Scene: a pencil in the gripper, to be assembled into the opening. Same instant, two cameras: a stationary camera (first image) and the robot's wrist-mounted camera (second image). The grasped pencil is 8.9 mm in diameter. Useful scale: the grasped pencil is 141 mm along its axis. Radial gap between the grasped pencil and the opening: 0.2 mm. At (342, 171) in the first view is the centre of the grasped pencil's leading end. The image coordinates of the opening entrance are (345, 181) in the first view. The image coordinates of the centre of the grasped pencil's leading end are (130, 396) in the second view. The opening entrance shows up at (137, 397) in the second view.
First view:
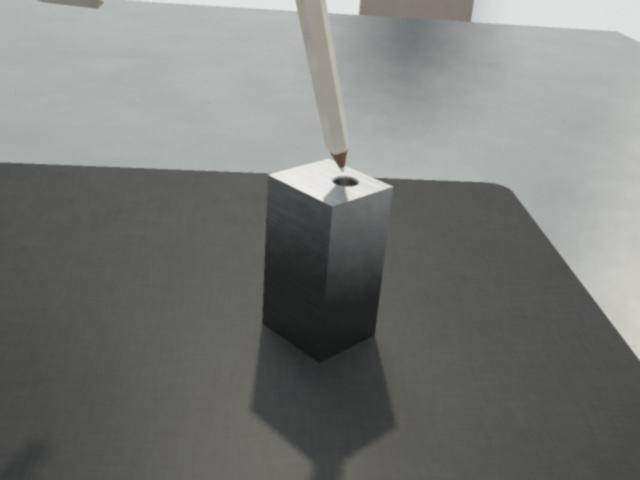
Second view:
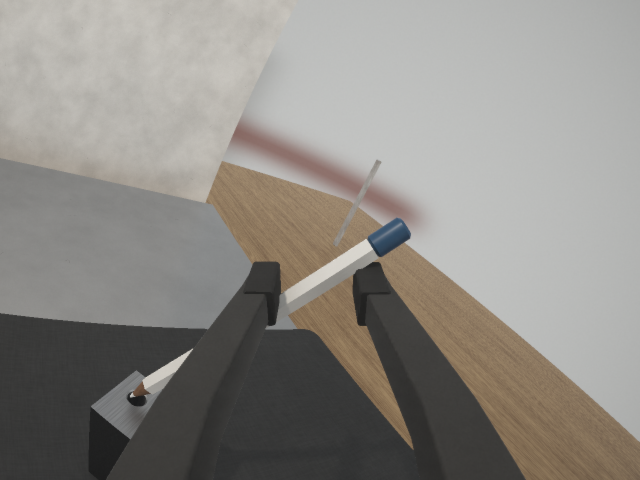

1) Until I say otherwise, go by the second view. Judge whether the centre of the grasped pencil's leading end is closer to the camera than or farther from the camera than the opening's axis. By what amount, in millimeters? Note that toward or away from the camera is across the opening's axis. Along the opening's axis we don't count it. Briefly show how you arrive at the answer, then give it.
The second view: lower end at (130, 396), opening at (137, 397)
The first view: lower end at (342, 171), opening at (345, 181)
Let g be the gap along the axis, d the offset away from the second view's camera, and s the offset to the right in the second view
s ≈ -3.2 mm
In the second view it looks -0.3 mm out along the axis: 0.63 g + 0.78 d + 0.01 s = -0.3
In the first view it looks 3.5 mm out along the axis: 0.93 g - 0.09 d - 0.36 s = 3.5
Solving: g = 2.3 mm, d = -2.2 mm
Answer: Closer, 2.2 mm
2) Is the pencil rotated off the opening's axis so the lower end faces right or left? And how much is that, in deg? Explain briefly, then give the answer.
Lower end at (130, 396)
50 mm back along its center line: (206, 352)
If it were straight, that would be at (148, 317)
The difference has a component of 64.9 px right
At about 2.53 px/mm, that's 64.9 / 2.53 = 25.7 mm
Its rear end leans asin(25.7 / 50) = 31° that way, so its lower end points left
Answer: Left, 31°
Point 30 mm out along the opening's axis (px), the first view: (352, 103)
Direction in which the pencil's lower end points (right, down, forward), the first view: [0.14, 0.56, 0.81]
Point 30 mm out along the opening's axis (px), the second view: (146, 355)
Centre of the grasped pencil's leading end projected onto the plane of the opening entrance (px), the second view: (129, 399)
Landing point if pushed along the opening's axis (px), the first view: (342, 177)
